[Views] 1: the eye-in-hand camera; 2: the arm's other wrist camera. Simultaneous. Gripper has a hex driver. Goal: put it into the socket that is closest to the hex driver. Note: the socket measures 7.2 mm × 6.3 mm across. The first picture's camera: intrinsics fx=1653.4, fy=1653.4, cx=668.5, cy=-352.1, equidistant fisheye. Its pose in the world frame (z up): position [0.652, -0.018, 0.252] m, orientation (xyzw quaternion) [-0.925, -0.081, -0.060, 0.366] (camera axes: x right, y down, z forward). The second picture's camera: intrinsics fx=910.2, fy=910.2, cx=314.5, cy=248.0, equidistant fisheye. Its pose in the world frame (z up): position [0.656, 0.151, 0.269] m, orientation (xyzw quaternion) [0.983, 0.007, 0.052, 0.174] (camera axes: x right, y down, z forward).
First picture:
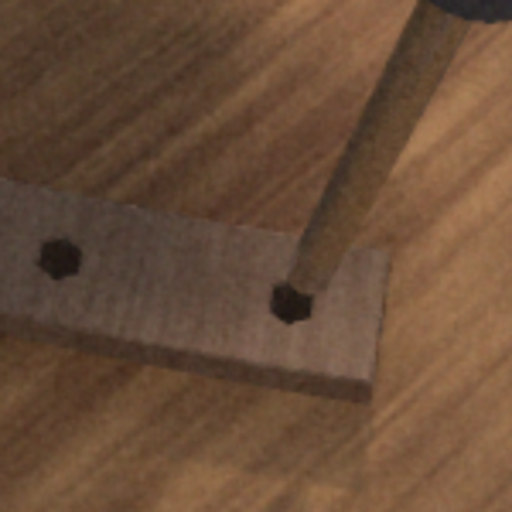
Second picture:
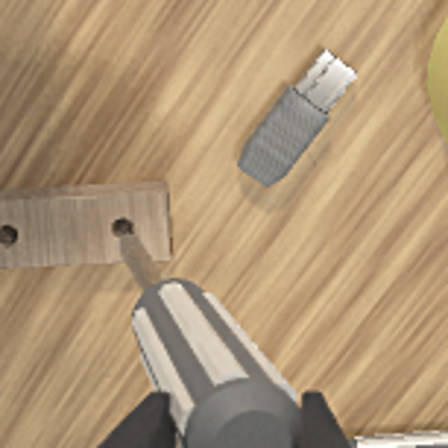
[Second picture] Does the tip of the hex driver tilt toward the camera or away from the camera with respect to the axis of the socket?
Away
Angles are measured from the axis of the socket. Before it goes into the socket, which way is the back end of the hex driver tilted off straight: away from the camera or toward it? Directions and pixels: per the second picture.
The back end is tilted 12° toward the camera.
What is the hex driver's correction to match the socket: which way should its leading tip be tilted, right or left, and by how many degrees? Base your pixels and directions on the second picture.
Right, 9 degrees
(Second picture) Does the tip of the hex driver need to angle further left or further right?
Further right
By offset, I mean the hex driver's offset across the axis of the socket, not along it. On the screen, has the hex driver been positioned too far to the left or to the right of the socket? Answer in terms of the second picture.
It has been positioned too far to the right.
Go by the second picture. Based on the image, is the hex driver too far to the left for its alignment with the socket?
No
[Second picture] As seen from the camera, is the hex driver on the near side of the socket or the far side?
near
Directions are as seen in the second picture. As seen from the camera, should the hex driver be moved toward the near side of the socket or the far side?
far
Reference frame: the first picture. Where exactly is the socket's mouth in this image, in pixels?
[291, 302]
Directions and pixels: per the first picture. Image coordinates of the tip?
[306, 277]
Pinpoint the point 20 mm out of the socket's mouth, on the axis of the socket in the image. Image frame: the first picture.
[287, 255]
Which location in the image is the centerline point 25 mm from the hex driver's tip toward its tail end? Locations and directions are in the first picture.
[347, 198]
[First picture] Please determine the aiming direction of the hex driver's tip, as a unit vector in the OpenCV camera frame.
[-0.38, 0.71, 0.59]
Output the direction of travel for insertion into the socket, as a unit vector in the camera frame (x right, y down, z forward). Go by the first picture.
[-0.17, 0.67, 0.72]
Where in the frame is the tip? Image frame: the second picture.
[128, 243]
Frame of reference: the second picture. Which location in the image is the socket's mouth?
[123, 230]
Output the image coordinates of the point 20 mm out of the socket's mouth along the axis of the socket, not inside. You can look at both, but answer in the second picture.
[116, 253]
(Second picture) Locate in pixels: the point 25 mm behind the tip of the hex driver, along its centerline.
[139, 261]
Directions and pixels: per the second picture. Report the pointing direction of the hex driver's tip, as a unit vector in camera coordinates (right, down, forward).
[-0.31, -0.20, 0.93]
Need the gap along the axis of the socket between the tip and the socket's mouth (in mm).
12.2
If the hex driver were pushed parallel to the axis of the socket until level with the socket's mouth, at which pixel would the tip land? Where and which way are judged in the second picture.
[131, 229]
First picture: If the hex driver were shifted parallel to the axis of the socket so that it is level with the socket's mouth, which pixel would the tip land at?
[308, 304]
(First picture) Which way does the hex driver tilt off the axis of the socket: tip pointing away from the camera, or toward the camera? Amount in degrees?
5° toward
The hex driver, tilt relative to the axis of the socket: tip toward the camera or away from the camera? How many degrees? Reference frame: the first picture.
5° toward
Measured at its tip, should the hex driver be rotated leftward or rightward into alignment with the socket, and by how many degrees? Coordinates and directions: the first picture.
Rightward, 14°
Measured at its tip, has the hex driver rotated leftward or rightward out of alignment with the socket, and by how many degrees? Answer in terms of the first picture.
Leftward, 14°
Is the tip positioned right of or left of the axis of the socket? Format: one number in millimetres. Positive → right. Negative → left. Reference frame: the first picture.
2.5
